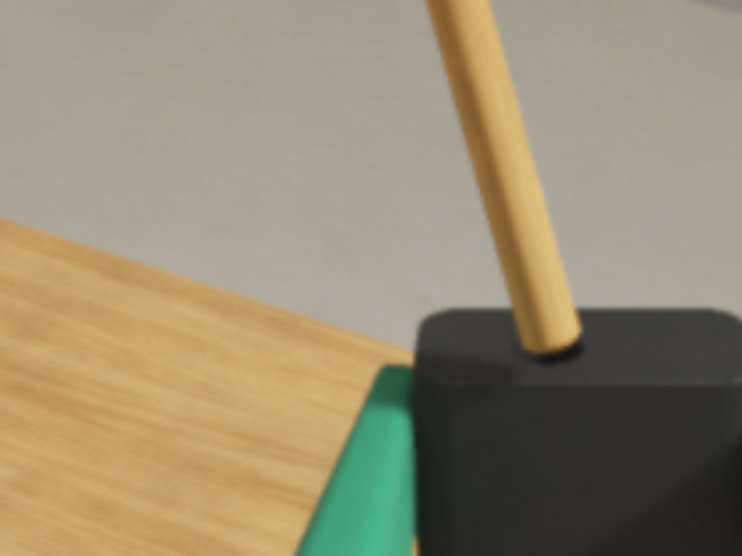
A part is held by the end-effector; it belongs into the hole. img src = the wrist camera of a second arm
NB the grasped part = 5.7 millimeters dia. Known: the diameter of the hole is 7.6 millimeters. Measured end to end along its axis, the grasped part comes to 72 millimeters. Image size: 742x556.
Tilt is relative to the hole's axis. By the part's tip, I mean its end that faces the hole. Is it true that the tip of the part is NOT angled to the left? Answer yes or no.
yes
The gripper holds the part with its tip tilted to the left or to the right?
The tip is tilted to the right.
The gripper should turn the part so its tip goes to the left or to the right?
So the tip goes to the left.
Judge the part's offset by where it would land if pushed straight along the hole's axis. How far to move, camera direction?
7.3 mm away from the camera.
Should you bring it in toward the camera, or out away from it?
Out away from it
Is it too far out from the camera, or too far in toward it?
Too far in toward the camera, 7.3 mm.
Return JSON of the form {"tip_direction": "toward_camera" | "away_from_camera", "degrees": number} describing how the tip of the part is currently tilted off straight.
{"tip_direction": "toward_camera", "degrees": 6}
